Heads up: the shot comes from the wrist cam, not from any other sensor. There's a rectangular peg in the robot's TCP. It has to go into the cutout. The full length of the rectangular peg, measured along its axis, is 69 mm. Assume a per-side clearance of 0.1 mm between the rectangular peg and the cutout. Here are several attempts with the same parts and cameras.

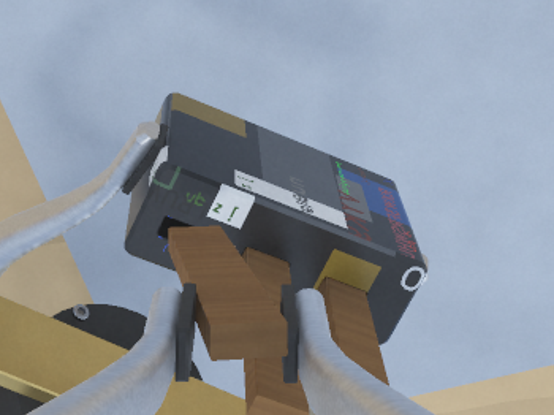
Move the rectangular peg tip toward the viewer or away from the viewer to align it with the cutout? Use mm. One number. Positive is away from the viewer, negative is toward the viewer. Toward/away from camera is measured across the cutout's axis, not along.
+10.0

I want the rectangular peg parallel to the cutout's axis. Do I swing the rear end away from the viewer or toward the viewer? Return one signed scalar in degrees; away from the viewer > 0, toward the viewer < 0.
+18

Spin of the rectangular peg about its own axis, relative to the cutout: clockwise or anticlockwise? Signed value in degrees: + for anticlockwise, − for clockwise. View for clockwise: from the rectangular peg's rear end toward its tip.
+23
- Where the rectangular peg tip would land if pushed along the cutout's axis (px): (195, 192)

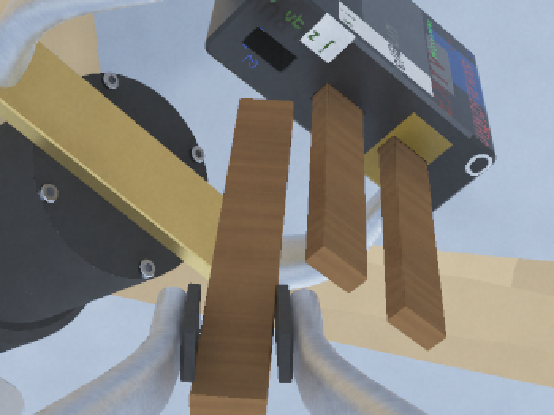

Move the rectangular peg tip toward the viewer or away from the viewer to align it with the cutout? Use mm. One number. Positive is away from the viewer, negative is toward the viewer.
-1.5

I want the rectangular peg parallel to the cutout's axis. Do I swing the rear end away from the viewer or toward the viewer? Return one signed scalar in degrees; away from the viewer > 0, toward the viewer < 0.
-2

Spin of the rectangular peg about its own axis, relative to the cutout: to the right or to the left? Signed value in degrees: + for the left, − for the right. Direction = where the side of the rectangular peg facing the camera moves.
+40
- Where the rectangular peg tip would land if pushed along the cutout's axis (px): (272, 57)

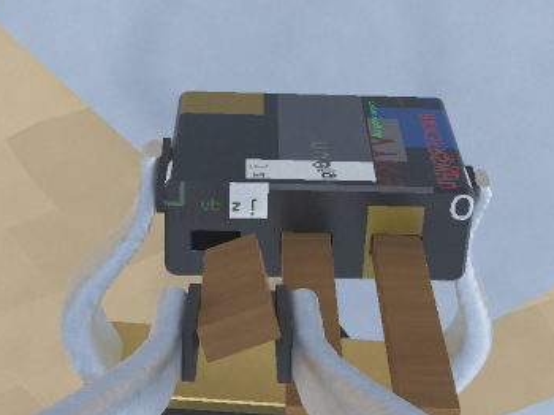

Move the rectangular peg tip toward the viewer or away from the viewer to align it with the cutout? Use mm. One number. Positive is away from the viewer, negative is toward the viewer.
+7.3

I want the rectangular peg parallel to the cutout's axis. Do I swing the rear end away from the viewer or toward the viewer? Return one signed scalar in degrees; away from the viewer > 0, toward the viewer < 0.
+26

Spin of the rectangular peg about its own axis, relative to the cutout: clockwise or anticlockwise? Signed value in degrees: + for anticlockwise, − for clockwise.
+20
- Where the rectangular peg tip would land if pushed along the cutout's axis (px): (235, 212)

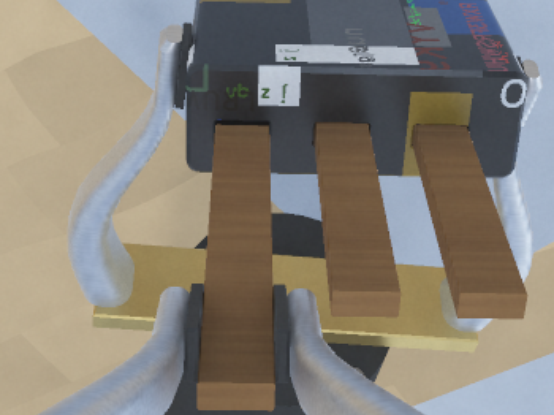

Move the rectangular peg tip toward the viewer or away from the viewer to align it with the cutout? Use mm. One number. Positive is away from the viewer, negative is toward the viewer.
0.0

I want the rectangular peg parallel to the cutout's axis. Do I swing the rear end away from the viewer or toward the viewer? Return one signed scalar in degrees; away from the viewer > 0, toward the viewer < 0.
0

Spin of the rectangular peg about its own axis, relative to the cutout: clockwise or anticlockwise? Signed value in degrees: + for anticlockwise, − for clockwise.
0
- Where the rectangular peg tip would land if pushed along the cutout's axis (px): (242, 132)

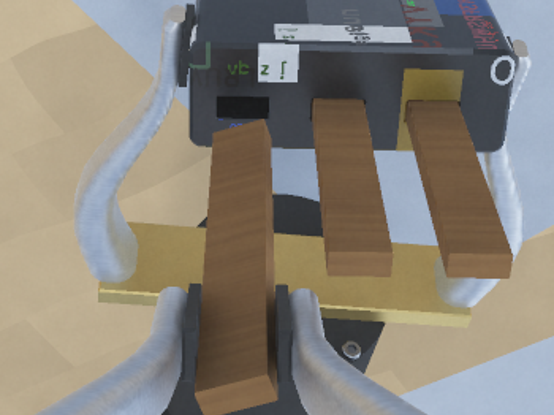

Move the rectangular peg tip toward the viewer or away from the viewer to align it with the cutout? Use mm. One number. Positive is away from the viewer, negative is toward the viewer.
0.0

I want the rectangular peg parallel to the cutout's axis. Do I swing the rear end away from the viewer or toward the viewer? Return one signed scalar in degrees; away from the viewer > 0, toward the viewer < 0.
0

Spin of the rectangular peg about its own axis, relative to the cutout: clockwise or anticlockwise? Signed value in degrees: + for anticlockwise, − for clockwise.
+19
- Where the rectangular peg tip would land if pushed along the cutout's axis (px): (242, 108)

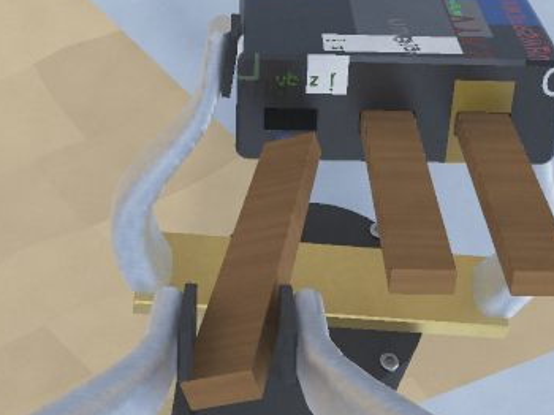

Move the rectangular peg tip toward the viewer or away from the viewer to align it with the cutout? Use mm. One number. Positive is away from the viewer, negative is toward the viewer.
-1.7

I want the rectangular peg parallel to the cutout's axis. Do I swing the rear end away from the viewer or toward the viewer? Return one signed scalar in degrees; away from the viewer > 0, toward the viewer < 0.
+3

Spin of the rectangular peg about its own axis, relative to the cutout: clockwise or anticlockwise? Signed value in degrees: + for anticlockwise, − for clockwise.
+21
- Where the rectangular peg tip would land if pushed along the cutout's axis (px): (291, 128)

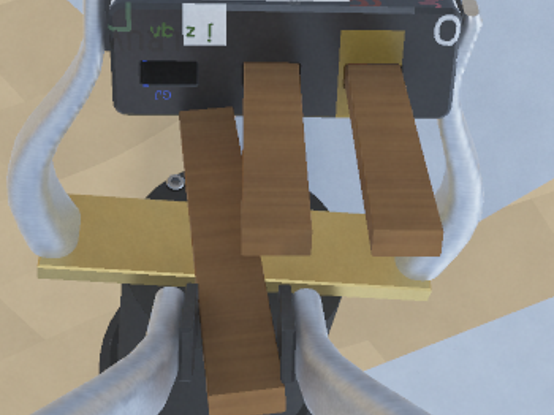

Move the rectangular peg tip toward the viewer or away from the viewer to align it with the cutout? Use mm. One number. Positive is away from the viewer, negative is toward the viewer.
-7.5

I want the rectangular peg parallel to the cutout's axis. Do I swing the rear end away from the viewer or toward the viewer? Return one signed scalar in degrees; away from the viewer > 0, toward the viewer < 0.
-2

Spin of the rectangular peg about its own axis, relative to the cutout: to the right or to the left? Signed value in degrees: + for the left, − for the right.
+3
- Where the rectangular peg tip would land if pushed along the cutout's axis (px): (207, 113)

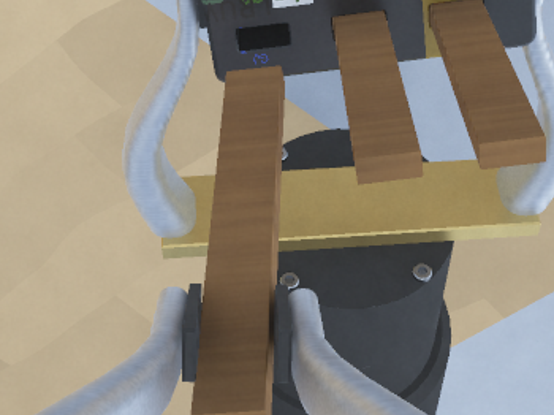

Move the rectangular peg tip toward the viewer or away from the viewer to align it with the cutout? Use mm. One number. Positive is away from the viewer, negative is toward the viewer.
-0.2

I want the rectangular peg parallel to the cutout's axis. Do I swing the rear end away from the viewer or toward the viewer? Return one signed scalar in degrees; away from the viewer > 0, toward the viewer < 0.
-14

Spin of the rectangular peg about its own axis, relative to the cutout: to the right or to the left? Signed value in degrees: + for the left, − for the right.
+2
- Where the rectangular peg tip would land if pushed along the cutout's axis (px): (255, 39)
